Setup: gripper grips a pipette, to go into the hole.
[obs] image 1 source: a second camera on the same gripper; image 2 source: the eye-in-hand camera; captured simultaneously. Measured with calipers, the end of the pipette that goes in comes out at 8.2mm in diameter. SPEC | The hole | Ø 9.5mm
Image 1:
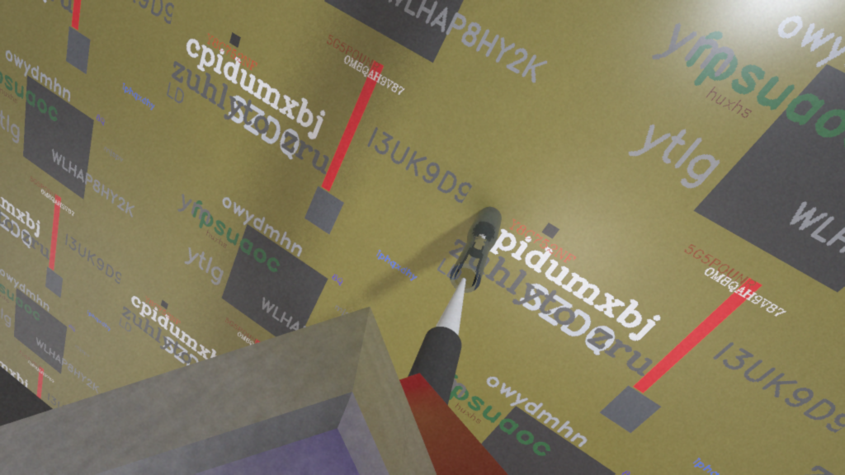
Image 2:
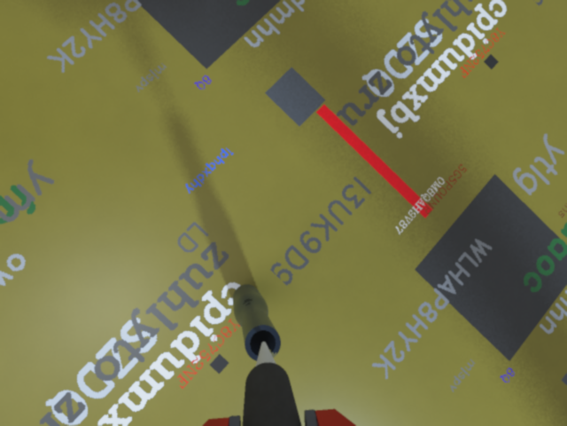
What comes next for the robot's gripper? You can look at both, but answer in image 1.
Swing the pipette's rear end 3° nearer to the camera, pivoting on its leading end. Then push it straight in.
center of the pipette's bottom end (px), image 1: (463, 279)
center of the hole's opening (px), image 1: (465, 278)
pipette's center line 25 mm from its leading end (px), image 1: (453, 310)
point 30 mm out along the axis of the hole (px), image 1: (452, 309)
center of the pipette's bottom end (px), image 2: (263, 344)
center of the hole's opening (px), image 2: (262, 343)
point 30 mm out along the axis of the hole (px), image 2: (271, 367)
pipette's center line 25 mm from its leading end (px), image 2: (265, 363)
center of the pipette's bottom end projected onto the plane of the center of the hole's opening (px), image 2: (263, 342)
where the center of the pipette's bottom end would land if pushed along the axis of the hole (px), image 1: (464, 277)
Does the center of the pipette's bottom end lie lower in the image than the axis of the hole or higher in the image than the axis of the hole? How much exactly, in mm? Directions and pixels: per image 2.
0.2 mm higher
